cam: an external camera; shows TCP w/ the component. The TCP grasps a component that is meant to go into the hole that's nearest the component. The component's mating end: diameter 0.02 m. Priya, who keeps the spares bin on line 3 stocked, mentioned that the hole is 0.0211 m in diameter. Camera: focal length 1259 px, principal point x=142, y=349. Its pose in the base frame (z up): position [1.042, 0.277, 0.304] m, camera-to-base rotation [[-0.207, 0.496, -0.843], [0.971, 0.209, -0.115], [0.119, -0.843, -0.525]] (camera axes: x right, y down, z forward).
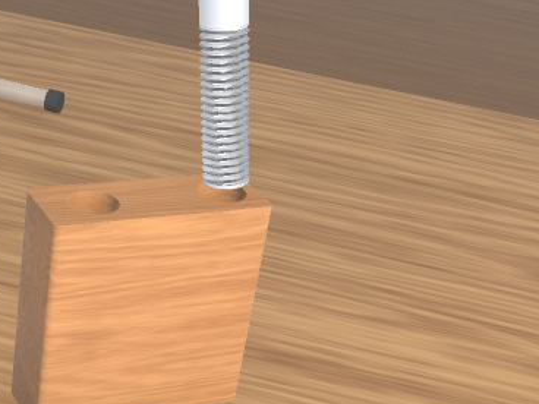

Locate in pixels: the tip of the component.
x=225, y=181

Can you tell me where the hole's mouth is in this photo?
x=221, y=191

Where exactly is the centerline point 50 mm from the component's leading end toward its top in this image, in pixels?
x=224, y=62

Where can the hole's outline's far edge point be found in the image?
x=223, y=181

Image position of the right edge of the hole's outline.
x=246, y=195

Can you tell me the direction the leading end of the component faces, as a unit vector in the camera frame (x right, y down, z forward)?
[0.04, 0.88, 0.47]

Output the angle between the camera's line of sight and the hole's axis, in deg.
66.0°

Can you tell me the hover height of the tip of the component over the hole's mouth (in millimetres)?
2.7 mm

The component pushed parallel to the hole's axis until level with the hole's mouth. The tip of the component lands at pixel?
x=224, y=187

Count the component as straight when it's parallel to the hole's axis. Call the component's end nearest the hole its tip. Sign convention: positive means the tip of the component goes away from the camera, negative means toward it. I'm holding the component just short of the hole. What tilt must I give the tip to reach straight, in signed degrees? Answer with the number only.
2.9

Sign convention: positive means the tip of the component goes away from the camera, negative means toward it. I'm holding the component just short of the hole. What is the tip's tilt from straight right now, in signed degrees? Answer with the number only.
-2.9

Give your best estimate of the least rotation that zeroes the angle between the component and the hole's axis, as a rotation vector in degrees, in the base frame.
[-10, 2, 0]

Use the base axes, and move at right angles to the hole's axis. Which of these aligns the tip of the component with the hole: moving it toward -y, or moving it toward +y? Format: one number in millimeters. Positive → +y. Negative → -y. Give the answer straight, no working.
-0.8

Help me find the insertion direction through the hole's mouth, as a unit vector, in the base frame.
[0.00, 0.00, -1.00]

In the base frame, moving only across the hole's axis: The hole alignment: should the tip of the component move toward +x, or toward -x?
+x

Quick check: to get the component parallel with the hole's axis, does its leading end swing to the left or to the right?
Left

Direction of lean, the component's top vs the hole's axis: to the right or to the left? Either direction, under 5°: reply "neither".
Left

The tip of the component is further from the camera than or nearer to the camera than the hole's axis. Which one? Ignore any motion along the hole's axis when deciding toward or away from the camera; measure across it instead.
Further

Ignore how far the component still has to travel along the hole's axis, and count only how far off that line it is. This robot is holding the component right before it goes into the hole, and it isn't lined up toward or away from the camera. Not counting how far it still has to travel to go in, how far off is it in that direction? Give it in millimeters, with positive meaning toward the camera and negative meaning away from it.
-4.1 mm
